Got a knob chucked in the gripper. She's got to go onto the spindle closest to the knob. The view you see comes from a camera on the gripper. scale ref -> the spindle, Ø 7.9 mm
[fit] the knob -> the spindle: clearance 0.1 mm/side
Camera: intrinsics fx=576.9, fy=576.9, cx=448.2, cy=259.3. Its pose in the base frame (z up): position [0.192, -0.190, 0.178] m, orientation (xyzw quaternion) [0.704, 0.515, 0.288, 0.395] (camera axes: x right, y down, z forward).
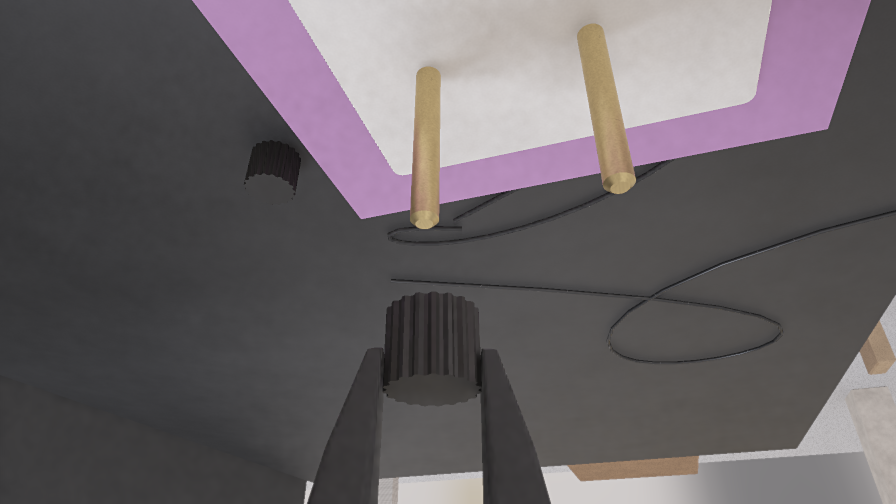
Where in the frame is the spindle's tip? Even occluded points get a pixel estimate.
(424, 224)
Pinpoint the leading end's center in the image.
(432, 313)
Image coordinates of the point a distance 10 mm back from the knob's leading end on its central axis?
(432, 352)
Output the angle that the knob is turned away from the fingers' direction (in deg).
2
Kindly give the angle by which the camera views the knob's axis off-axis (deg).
64
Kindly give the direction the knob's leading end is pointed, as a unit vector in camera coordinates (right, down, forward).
[-0.01, -0.85, 0.52]
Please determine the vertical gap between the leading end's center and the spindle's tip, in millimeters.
27.4
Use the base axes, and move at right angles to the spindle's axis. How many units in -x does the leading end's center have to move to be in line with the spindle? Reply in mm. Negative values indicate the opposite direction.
-1.3
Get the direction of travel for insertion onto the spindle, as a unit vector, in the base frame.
[0.00, 0.00, -1.00]
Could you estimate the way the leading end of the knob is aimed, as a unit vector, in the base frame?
[0.00, -0.01, -1.00]
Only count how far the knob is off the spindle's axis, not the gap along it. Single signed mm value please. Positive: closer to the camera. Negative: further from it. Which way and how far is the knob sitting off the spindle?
2.4
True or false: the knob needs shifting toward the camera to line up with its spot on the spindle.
False
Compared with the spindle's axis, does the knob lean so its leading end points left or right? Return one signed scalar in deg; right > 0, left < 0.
-1
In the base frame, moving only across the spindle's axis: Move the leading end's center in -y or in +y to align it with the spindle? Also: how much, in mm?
3.2 mm -y
